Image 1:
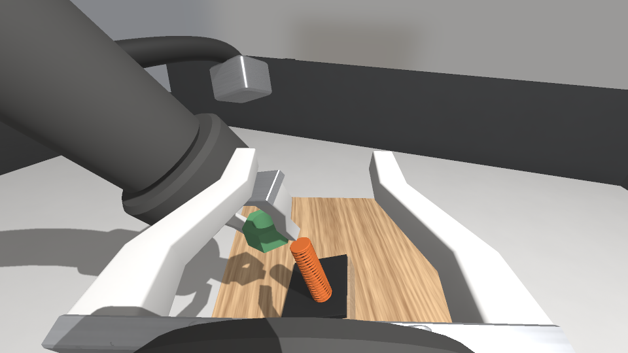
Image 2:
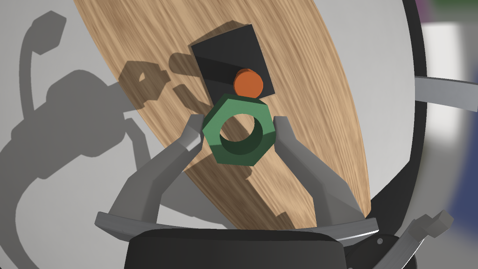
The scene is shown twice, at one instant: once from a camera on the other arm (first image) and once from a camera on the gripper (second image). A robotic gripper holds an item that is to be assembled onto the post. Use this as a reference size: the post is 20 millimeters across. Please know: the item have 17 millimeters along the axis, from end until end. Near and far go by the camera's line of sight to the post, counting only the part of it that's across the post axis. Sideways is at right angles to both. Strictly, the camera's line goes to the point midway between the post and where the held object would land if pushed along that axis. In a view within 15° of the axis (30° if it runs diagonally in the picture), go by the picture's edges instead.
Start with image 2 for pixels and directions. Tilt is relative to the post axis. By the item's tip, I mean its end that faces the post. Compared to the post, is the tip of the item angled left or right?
Left.

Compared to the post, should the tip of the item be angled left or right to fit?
Right.

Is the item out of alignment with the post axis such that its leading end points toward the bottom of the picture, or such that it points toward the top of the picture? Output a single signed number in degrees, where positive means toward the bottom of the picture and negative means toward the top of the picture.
0.4

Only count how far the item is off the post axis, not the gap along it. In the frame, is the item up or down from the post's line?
It's down from the line in the frame.

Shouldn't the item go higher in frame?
Yes
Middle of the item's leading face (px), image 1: [270, 236]
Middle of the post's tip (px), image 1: [299, 244]
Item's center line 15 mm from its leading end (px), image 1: [265, 221]
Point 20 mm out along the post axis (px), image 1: [291, 226]
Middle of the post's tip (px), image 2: [248, 85]
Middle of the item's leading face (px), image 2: [236, 124]
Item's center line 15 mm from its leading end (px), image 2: [240, 133]
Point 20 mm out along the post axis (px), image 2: [250, 89]
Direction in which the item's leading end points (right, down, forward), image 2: [-0.16, -0.35, 0.92]
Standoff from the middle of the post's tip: 2.48 cm
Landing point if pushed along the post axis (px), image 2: [237, 112]
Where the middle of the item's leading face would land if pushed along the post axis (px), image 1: [282, 259]
